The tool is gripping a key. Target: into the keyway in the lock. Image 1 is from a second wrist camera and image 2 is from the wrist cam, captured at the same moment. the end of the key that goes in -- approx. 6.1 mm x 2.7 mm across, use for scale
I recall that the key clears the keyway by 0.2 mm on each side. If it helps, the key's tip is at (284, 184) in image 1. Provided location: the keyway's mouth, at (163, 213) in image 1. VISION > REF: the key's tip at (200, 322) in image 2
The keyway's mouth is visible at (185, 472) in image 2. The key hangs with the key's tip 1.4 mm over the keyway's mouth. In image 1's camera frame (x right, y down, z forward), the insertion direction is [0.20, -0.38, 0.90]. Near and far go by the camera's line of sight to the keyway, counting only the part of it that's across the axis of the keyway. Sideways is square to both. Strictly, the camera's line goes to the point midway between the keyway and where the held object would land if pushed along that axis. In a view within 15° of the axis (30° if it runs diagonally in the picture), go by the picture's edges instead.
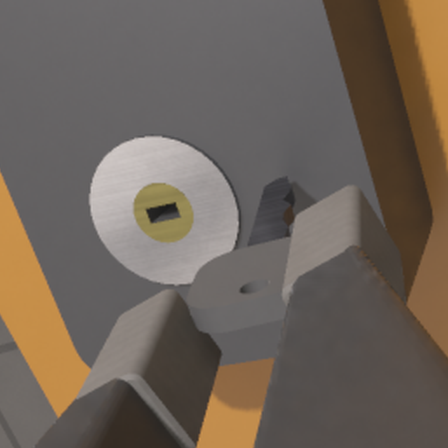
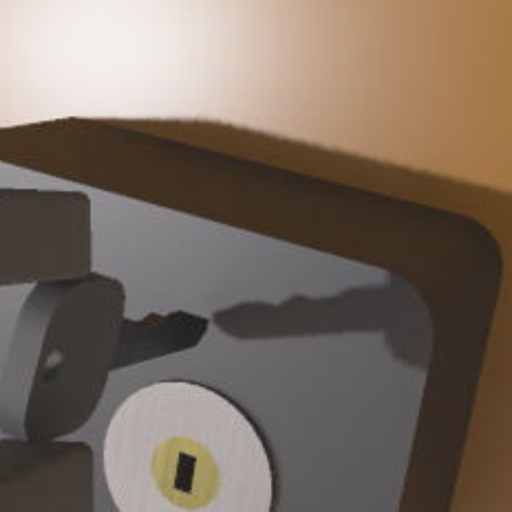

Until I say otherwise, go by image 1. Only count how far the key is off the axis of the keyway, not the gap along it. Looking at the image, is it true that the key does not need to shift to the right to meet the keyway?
Yes
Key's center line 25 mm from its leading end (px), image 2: (128, 339)
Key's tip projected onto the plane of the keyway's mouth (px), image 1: (286, 181)
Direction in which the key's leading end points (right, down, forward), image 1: [0.00, -0.39, 0.92]
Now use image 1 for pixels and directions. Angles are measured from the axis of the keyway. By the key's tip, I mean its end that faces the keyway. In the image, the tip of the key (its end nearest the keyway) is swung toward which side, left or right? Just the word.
left
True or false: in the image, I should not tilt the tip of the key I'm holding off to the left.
True
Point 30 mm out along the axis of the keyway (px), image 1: (90, 277)
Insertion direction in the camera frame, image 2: [0.39, -0.15, 0.91]
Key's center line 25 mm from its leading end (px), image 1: (272, 235)
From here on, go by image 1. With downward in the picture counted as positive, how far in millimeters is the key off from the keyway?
-7.8 mm
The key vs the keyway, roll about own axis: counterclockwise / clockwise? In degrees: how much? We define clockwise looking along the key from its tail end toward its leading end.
1 deg clockwise
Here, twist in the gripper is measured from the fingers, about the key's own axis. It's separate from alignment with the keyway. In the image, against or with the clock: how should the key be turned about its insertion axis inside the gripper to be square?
against the clock
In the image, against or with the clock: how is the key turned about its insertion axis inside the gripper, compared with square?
with the clock
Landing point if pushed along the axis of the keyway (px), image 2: (204, 320)
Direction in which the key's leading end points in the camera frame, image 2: [0.30, 0.03, 0.95]
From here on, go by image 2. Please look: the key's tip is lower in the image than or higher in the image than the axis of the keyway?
Higher
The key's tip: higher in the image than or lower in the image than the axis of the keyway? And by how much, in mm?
17.7 mm higher
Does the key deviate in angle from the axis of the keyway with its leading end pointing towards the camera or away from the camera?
Away
